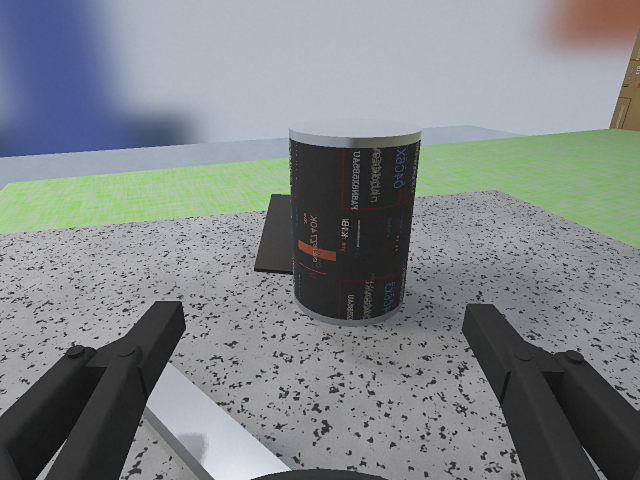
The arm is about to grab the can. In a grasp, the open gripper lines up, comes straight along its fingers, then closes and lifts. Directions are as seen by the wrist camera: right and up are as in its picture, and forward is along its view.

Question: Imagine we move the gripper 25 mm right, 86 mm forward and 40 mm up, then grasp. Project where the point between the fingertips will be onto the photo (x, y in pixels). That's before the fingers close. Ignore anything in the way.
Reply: (364, 221)

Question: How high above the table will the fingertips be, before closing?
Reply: 56 mm

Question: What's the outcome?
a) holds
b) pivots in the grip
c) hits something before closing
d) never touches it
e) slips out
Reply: a
